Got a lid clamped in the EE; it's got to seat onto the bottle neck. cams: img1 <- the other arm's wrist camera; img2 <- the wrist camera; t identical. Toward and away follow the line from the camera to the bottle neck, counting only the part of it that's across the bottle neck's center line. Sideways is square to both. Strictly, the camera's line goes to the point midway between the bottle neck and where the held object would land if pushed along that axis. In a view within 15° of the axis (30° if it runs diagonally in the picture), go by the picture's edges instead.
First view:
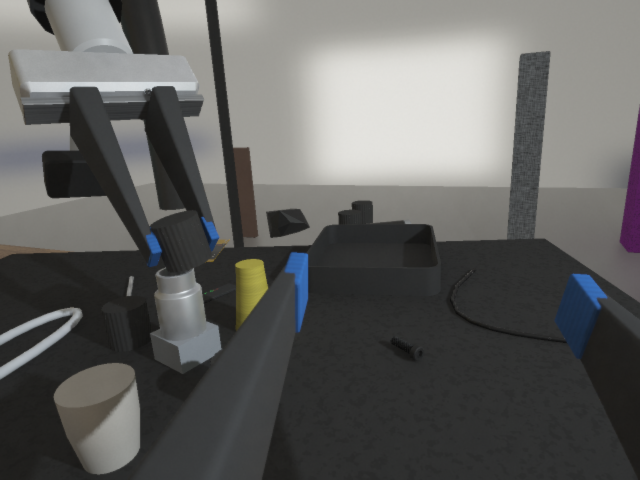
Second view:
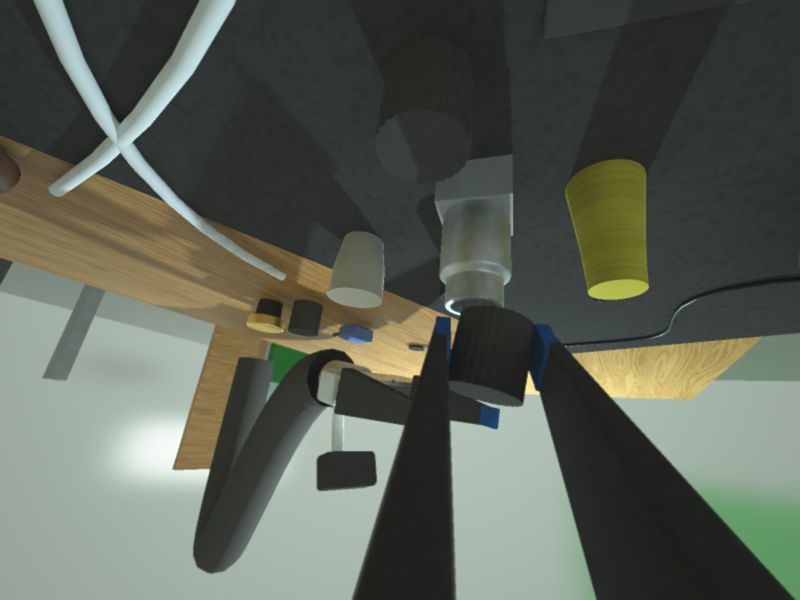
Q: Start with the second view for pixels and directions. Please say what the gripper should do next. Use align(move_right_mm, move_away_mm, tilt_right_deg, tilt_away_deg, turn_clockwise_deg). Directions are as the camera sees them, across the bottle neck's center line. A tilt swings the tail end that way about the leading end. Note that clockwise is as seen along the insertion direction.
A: align(-8.9, -4.1, 10, 4, 0)
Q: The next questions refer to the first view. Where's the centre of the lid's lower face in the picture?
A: (189, 261)
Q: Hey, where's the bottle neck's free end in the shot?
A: (174, 270)
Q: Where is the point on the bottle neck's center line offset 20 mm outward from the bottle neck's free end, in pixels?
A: (169, 240)
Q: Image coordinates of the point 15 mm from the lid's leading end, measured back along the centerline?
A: (181, 240)
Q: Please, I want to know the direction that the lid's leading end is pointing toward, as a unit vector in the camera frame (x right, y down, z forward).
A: [0.23, 0.91, 0.35]
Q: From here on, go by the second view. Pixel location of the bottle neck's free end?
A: (473, 307)
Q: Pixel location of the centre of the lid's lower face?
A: (496, 321)
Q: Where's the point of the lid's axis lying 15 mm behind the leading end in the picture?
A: (489, 357)
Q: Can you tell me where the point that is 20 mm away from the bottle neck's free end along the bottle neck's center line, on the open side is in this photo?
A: (472, 357)
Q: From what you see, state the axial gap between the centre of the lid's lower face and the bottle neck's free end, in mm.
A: 4.3
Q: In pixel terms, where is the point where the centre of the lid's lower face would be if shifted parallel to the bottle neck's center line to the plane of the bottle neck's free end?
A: (496, 311)
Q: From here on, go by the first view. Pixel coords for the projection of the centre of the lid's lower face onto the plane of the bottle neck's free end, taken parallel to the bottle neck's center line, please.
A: (190, 267)
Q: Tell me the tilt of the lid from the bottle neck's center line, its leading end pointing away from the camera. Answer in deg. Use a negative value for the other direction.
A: 1
